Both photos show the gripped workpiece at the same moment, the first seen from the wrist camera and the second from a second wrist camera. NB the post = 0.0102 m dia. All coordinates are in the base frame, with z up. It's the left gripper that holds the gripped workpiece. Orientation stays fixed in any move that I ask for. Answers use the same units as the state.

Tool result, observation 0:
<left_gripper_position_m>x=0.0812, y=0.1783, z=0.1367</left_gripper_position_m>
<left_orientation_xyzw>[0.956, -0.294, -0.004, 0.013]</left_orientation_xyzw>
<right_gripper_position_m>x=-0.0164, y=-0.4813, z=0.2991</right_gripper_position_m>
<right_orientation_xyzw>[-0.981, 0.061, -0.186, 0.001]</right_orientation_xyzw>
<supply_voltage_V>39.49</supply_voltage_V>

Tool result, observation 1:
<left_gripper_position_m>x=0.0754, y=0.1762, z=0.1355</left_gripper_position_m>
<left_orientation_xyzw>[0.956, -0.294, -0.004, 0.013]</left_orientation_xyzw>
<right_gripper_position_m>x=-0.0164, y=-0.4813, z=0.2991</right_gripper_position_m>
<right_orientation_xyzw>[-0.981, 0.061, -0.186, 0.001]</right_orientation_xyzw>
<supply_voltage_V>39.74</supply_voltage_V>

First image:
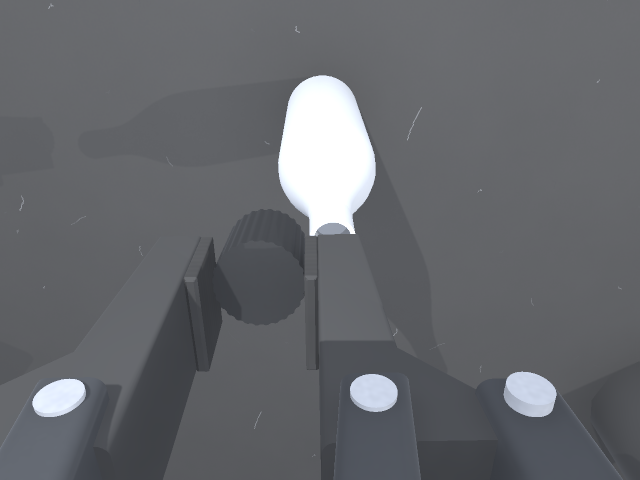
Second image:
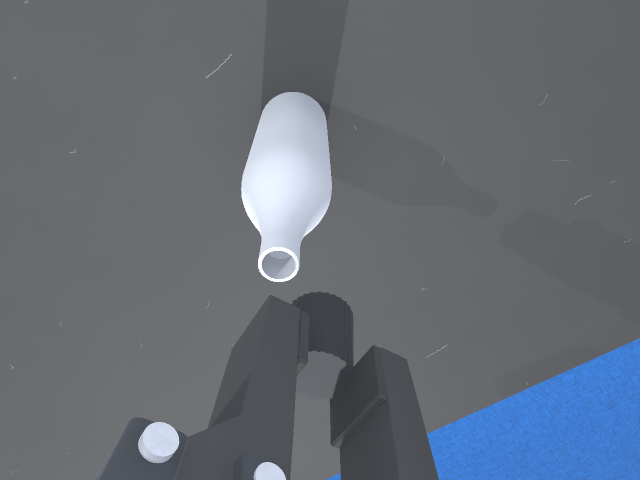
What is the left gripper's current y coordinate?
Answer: 0.1762

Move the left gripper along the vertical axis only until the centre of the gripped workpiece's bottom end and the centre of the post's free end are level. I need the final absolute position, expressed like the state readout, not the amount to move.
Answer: x=0.0754, y=0.1762, z=0.1274

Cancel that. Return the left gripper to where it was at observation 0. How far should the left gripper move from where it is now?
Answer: x=0.0058, y=0.0021, z=0.0012
